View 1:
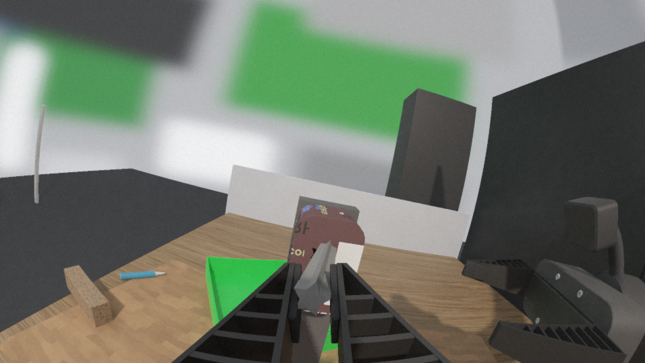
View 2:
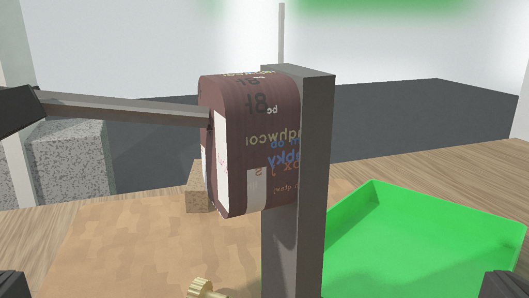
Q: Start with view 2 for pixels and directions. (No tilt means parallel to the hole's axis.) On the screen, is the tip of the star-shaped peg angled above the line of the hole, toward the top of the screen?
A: No
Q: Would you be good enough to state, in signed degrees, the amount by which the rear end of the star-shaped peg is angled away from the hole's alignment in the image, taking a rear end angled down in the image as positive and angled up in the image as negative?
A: -12°
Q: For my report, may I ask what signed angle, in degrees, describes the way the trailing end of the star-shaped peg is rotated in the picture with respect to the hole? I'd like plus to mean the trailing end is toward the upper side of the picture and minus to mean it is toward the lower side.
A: +12°
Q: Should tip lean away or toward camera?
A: away
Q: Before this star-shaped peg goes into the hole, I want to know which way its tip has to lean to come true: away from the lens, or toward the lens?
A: Away from the lens
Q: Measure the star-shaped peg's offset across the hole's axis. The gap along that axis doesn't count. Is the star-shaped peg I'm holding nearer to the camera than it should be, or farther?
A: It's nearer than it should be.
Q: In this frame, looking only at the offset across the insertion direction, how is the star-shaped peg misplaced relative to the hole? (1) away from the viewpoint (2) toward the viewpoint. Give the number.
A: 2
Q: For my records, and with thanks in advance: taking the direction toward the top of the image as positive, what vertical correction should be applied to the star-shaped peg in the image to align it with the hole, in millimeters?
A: -4 mm
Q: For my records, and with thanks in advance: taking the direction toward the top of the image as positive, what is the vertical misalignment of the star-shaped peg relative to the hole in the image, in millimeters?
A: +4 mm
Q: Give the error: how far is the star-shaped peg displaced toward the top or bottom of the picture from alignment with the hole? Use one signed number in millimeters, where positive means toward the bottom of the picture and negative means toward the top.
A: -4 mm
